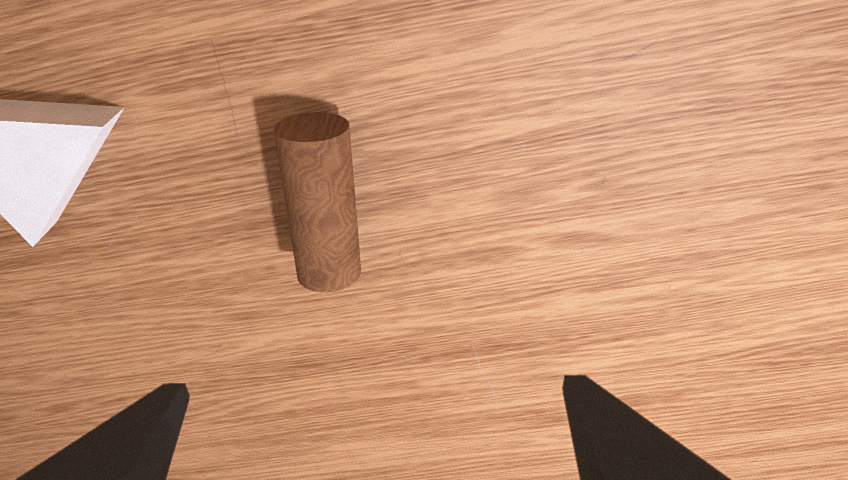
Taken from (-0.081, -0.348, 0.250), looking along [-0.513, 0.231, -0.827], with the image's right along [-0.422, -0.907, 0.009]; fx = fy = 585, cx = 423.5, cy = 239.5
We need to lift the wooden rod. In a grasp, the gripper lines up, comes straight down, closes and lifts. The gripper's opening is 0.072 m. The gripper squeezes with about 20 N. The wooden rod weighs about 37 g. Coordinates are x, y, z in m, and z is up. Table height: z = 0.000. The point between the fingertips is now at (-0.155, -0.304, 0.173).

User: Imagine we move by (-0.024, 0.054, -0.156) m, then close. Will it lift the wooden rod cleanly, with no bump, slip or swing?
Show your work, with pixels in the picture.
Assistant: Open fingertips: (235, 190) and (393, 186)
Their height above the table: 0.016 m
Way in: clear.
The fingers overlap it by 0.016 m from their tips.
Width at the pads: 0.031 m
Once gripped, the pads press on it about 5° from head-on.
Weight: about 37 g
Center of mass: (321, 205), 0.009 m horizontally from the middle of where it's gripped
The pads can hold that.
Answer: Yes.
